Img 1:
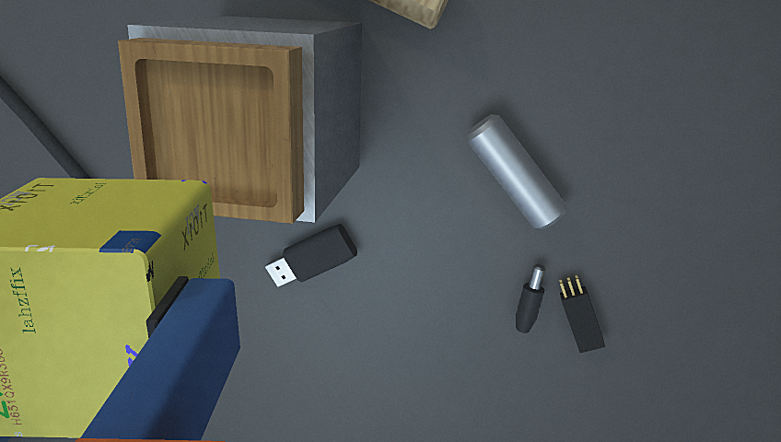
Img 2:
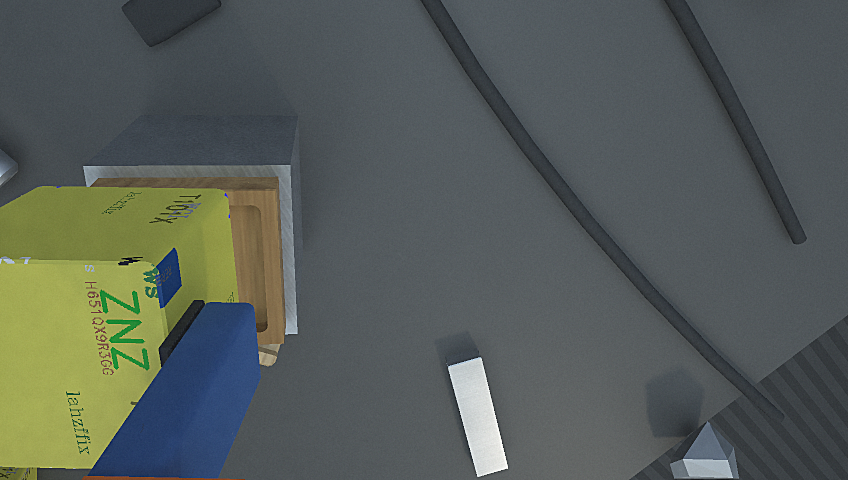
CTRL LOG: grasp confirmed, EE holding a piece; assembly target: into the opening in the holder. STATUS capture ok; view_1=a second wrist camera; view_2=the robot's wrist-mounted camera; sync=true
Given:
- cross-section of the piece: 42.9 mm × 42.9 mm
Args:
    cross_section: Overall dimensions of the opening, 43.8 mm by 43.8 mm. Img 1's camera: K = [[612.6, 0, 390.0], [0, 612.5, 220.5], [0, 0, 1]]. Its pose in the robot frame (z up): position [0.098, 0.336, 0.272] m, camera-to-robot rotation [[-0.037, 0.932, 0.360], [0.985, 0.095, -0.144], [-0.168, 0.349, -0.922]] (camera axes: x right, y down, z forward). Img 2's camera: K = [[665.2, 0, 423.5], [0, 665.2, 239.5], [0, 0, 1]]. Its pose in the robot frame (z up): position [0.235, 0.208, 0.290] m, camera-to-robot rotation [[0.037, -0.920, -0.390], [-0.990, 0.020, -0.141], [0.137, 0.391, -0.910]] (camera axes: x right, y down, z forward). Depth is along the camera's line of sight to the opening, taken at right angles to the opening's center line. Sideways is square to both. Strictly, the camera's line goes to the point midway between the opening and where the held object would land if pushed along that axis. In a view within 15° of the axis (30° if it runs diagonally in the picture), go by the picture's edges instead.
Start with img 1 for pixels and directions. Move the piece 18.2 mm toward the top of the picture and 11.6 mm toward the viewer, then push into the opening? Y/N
No. Swing the piece's rear end 6° toward the top of the picture and 7° away from the viewer, pivoting on its leading end. Then make that move, and guide it straight in.
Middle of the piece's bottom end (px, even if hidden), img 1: [134, 259]
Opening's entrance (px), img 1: [207, 135]
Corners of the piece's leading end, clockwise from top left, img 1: [34, 179], [208, 181], [224, 332], [67, 329]
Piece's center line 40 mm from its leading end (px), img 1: [49, 349]
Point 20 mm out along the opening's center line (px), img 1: [175, 151]
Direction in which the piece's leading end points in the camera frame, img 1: [0.02, -0.37, 0.93]
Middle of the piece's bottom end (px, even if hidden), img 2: [144, 275]
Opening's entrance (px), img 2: [191, 273]
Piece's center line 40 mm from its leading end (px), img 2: [52, 371]
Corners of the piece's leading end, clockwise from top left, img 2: [36, 187], [225, 190], [243, 354], [71, 351]
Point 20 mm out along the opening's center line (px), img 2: [178, 304]
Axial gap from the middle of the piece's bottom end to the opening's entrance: 45.8 mm
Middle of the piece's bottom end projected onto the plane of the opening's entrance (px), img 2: [182, 206]
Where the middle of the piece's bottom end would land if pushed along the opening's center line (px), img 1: [213, 201]
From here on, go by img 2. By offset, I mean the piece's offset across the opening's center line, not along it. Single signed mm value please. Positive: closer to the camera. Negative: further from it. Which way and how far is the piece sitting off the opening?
19.0
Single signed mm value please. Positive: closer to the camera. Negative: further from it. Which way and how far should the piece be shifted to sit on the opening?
-19.0
